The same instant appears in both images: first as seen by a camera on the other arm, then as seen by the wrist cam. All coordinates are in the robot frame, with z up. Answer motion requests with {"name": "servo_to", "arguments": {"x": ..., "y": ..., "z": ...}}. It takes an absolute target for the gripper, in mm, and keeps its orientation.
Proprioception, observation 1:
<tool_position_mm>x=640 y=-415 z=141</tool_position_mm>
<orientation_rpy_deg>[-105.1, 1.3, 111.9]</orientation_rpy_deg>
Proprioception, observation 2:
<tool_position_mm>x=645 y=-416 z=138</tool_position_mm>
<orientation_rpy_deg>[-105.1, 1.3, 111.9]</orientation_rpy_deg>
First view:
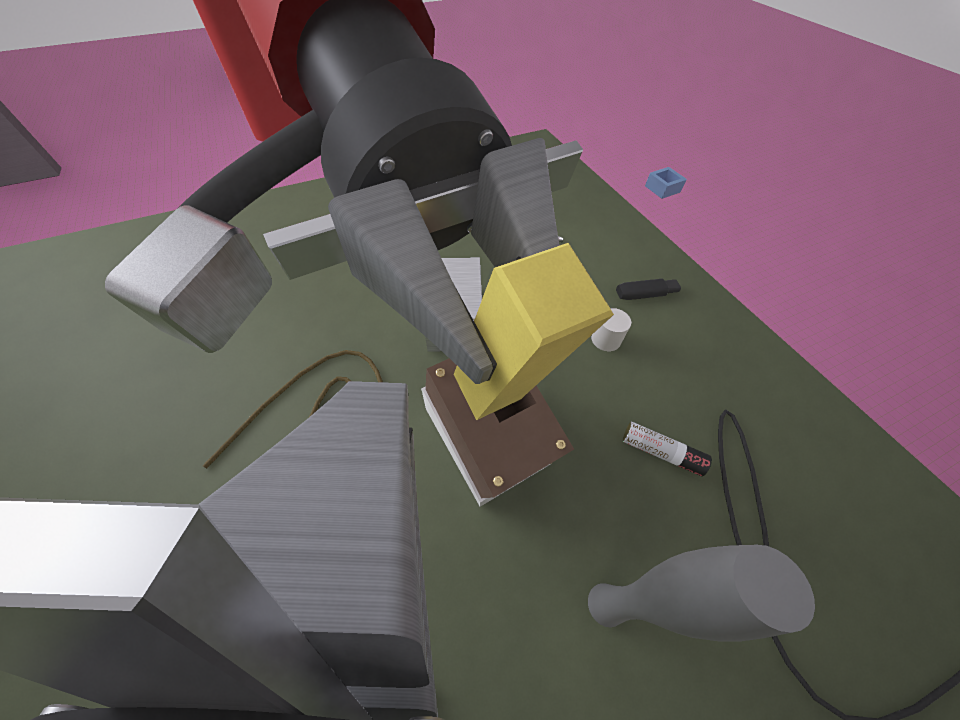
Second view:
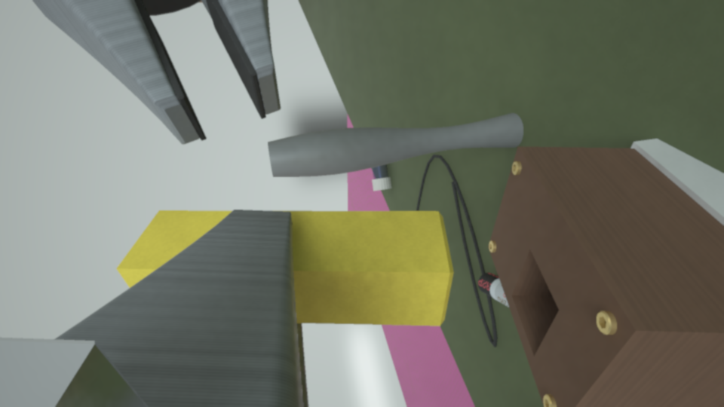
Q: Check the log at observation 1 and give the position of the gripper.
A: x=640 y=-415 z=141

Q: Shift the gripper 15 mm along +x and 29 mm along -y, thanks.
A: {"name": "servo_to", "arguments": {"x": 660, "y": -445, "z": 138}}
